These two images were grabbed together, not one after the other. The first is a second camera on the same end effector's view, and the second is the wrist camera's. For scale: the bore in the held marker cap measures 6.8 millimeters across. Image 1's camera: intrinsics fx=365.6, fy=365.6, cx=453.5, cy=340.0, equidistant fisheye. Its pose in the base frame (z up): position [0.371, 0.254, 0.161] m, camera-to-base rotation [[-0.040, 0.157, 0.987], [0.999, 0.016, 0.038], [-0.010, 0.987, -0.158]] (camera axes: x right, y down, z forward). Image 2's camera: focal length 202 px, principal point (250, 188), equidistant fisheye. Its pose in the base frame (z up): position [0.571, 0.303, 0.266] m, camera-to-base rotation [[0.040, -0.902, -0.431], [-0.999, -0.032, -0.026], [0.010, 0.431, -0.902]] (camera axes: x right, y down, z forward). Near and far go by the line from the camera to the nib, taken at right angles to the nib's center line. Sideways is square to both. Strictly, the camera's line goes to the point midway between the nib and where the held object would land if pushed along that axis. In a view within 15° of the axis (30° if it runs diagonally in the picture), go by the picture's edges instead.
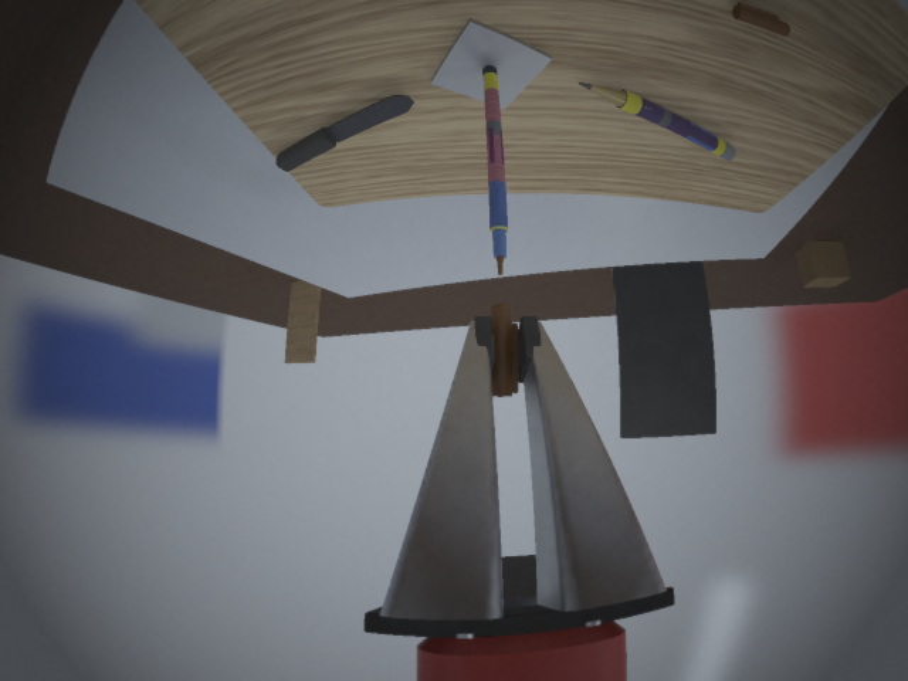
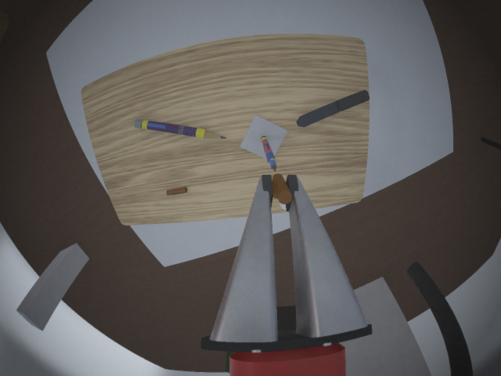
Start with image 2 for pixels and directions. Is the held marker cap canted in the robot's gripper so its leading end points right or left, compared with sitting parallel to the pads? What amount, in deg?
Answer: 0°
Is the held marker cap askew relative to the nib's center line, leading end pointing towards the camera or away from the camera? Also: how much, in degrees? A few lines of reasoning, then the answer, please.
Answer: Leading end at (277, 178)
30 mm back along its center line: (283, 193)
If it were straight, that would be at (283, 197)
The difference has a component of 2.9 px towards the camera
At about 1.37 px/mm, that's 2.9 / 1.37 = 2.1 mm
Its back end leans asin(2.1 / 30) = 4° that way, so its leading end points away from the camera
Answer: 4° away
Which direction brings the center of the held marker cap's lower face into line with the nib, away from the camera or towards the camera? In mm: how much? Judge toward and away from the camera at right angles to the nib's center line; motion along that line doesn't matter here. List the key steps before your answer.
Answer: Image 2: leading end at (277, 178), nib at (275, 170)
Image 1: leading end at (500, 305), nib at (500, 274)
Let g be the gap along the axis, d the offset away from image 2's camera, and s the offset to the right in image 2
s ≈ -0.2 mm
In image 2 it looks 6.8 mm out along the axis: 0.37 g + 0.93 d = 6.8
In image 1 it looks 12.5 mm out along the axis: 0.94 g - 0.32 d + 0.07 s = 12.5
Solving: g = 13.9 mm, d = 1.8 mm
Answer: 1.8 mm towards
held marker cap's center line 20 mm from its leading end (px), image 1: (501, 355)
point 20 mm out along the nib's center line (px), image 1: (501, 321)
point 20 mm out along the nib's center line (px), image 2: (278, 179)
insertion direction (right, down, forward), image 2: [-0.01, -0.43, 0.90]
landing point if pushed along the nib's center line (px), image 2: (275, 172)
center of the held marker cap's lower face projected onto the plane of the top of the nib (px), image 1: (499, 273)
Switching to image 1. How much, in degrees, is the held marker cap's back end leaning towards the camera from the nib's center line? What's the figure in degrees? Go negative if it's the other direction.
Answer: -4
